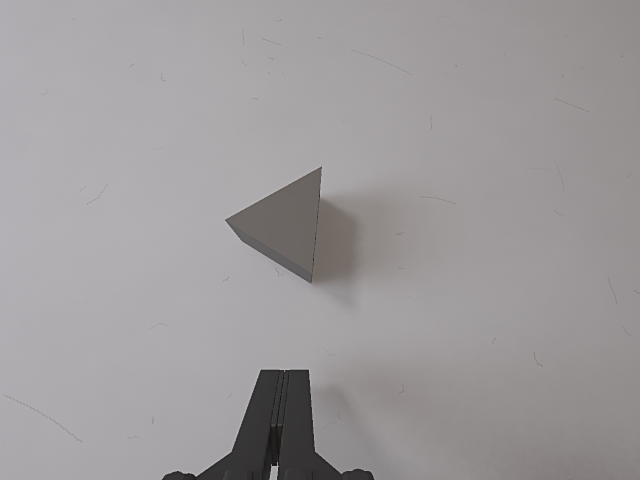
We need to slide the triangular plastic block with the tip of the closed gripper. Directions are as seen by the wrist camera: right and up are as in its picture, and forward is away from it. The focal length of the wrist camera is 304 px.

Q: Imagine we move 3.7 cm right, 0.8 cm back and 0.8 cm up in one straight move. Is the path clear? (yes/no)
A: yes

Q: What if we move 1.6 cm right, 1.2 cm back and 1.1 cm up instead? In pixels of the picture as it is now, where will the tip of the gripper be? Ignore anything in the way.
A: [325, 371]

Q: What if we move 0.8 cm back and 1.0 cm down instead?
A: [282, 425]

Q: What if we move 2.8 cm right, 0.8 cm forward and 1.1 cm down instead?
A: [352, 404]

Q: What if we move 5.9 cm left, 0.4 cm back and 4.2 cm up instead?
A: [129, 283]

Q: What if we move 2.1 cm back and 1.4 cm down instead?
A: [276, 461]
